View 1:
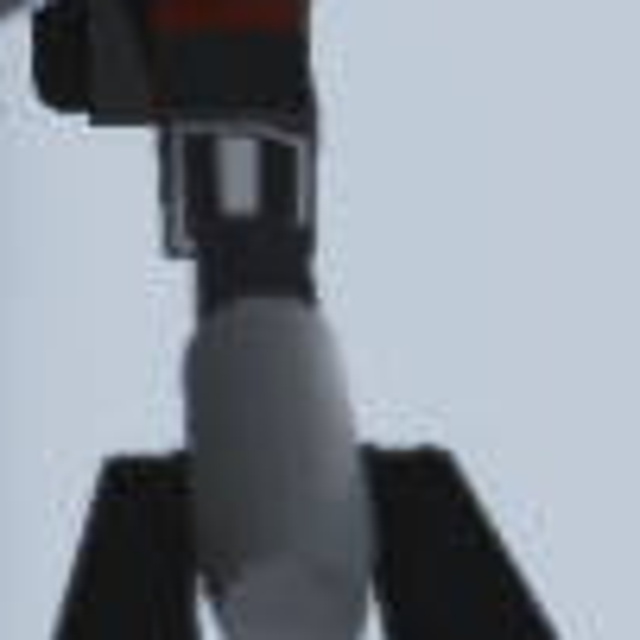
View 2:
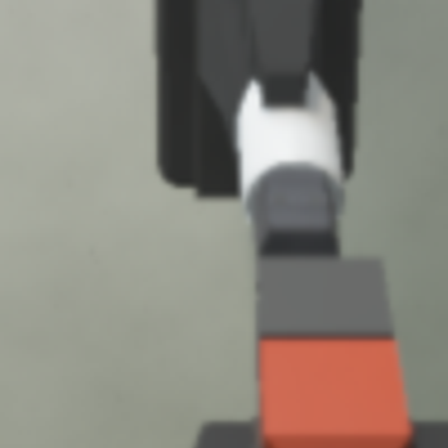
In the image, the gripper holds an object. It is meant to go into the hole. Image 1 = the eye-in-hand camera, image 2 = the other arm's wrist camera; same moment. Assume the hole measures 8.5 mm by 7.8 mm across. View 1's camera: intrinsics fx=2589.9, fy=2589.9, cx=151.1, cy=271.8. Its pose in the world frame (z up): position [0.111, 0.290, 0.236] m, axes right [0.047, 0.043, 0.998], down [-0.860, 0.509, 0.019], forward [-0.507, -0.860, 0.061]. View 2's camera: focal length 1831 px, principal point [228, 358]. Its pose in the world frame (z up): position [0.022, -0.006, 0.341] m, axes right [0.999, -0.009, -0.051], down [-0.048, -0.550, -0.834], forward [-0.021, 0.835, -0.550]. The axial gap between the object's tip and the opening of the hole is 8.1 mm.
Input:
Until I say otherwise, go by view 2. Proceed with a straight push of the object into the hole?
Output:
Not yet. Move the object 1.4 mm right. Then guide it straight in.
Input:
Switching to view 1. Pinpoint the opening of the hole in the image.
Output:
[240, 186]
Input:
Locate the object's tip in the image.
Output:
[250, 264]
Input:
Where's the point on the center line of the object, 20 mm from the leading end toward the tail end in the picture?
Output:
[271, 436]
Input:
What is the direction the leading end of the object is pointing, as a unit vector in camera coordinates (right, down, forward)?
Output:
[-0.03, -0.51, 0.86]
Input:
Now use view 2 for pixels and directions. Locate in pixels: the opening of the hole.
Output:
[317, 307]
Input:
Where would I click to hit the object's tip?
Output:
[299, 261]
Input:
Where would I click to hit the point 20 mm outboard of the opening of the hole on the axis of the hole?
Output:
[307, 204]
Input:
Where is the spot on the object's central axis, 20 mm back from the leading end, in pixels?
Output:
[291, 166]
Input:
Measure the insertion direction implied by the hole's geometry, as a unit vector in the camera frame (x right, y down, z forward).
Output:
[0.01, 0.54, -0.84]
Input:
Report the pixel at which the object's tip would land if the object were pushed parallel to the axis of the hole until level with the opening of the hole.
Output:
[302, 305]
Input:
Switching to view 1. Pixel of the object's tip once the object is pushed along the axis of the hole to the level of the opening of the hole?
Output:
[242, 203]
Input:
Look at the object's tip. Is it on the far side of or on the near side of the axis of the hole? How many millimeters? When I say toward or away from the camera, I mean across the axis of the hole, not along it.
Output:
1.4 mm to the far side
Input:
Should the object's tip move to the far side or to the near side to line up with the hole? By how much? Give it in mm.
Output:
1.4 mm to the near side
